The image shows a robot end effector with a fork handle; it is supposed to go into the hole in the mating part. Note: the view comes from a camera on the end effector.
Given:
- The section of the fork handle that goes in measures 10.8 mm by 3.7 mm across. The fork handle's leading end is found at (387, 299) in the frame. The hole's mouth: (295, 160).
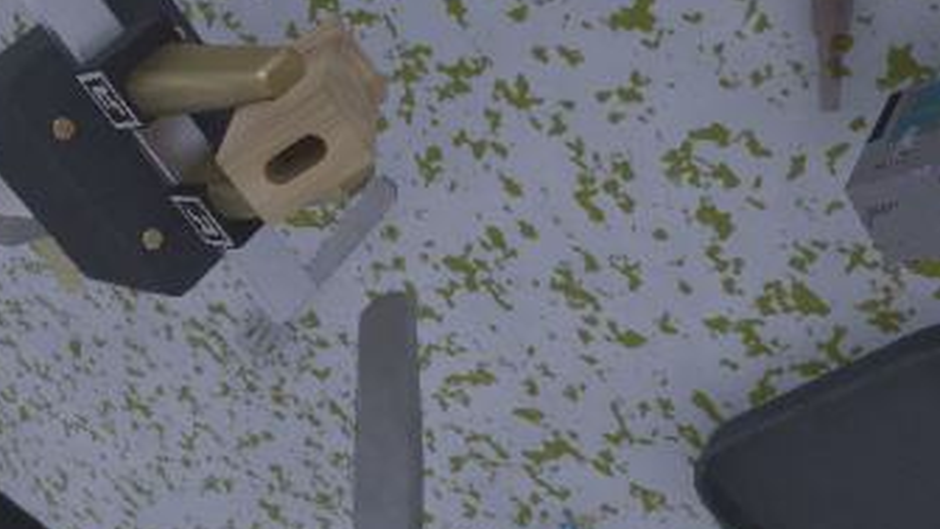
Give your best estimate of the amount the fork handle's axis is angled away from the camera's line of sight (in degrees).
29
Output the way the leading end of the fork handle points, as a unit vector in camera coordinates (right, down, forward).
[0.02, -0.42, 0.91]
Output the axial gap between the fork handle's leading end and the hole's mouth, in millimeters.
4.5
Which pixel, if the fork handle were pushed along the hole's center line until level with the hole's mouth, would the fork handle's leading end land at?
(387, 288)
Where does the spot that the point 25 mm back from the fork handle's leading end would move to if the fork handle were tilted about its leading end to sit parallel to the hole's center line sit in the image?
(386, 372)
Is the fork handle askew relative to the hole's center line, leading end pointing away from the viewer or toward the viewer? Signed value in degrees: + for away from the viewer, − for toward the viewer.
-2
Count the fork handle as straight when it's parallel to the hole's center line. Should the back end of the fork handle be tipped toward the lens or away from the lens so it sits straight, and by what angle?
Toward the lens, 2°
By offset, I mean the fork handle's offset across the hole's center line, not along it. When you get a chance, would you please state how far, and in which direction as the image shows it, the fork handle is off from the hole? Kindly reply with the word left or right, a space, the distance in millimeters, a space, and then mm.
right 18.8 mm
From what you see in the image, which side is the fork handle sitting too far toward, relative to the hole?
The right
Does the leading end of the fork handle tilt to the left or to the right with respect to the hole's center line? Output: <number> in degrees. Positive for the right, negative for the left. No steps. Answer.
-1
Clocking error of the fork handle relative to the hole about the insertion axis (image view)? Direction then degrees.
CW 9 deg
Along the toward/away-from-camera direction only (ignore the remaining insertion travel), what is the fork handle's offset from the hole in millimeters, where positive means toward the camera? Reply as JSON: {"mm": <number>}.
{"mm": -23.2}
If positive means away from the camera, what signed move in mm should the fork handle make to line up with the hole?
-23.2 mm
